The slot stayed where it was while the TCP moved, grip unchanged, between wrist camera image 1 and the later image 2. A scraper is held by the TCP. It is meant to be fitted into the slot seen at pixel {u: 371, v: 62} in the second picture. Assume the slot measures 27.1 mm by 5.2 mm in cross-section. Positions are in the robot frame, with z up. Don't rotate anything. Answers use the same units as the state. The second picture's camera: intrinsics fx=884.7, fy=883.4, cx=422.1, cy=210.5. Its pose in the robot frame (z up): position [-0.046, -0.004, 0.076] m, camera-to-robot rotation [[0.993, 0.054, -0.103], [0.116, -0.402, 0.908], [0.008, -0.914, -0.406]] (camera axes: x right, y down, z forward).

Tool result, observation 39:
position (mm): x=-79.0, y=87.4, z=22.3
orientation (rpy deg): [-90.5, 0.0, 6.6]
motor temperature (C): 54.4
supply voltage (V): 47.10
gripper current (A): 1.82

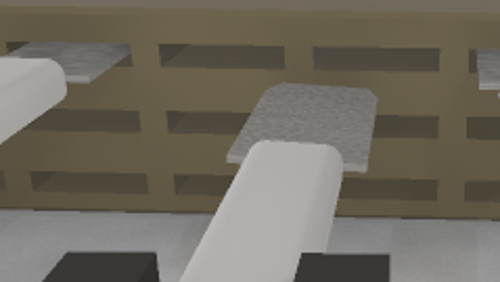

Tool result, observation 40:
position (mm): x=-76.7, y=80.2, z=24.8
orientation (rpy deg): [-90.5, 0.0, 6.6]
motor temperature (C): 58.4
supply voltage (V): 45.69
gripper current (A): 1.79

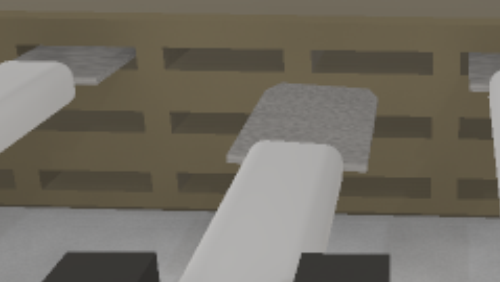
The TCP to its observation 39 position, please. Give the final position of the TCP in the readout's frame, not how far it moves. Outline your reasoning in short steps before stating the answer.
Now at x=-76.7, y=80.2, z=24.8
Move by x=-2.3, y=7.2, z=-2.5
x: -76.7 - 2.3 = -79.0
y: 80.2 + 7.2 = 87.4
z: 24.8 - 2.5 = 22.3
Final answer: x=-79.0, y=87.4, z=22.3
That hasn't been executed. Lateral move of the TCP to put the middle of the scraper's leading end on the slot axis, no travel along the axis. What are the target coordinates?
x=-67.3, y=80.9, z=28.5
